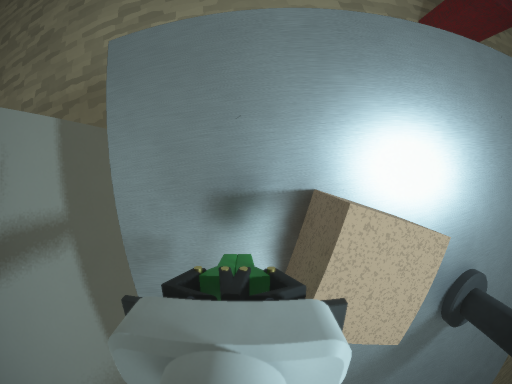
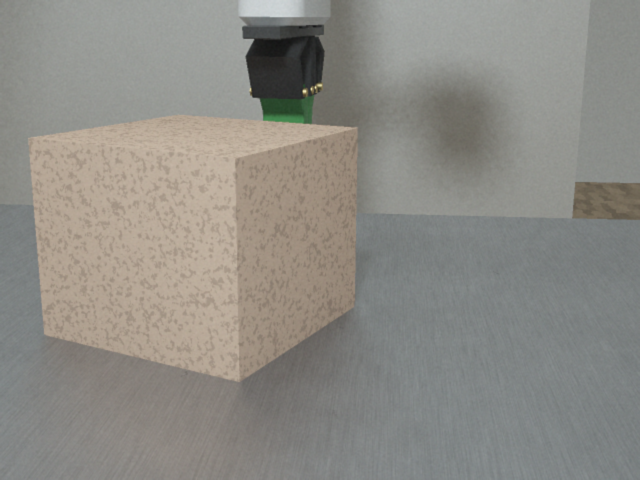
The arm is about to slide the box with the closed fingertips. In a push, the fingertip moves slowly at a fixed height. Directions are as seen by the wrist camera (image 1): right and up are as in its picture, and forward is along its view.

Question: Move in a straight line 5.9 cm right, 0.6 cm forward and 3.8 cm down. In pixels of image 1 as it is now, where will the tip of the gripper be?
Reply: (316, 310)

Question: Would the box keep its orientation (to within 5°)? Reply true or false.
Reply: false

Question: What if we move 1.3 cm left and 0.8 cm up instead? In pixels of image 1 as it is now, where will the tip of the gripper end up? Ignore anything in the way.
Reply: (218, 256)

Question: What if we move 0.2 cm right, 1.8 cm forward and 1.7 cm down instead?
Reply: (242, 282)

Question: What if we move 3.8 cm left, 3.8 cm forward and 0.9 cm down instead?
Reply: (197, 263)

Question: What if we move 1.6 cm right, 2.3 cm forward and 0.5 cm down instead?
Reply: (260, 265)
